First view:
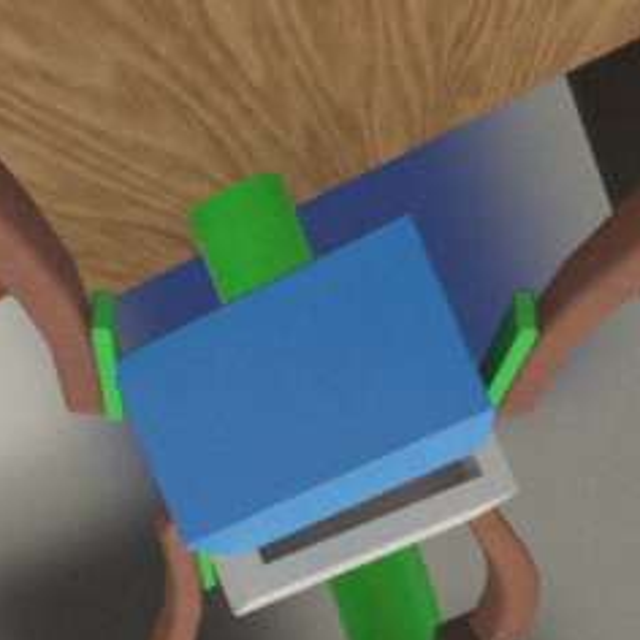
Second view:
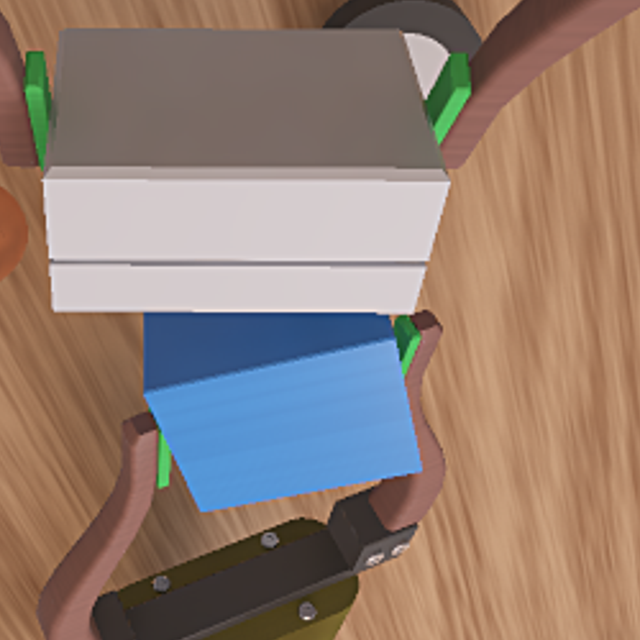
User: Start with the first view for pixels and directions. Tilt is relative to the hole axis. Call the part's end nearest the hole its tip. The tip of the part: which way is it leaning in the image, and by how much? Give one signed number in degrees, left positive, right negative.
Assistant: -17°

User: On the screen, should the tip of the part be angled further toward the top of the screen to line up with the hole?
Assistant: No

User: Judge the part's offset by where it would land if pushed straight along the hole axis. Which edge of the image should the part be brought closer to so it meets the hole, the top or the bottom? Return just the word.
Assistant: top

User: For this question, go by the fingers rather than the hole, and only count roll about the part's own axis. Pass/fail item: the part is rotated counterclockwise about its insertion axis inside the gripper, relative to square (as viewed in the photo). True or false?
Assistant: True

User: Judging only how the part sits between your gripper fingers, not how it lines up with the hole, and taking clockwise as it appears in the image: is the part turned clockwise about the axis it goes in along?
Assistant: No

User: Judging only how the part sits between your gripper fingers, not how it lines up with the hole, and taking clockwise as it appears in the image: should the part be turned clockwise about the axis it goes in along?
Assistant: Yes

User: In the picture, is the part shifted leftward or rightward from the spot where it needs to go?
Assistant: It's shifted leftward.

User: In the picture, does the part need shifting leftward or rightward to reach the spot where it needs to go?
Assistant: It needs shifting rightward.

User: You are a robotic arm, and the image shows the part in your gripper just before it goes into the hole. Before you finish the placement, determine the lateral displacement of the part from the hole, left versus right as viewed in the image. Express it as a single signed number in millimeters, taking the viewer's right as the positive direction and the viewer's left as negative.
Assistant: -6.7 mm
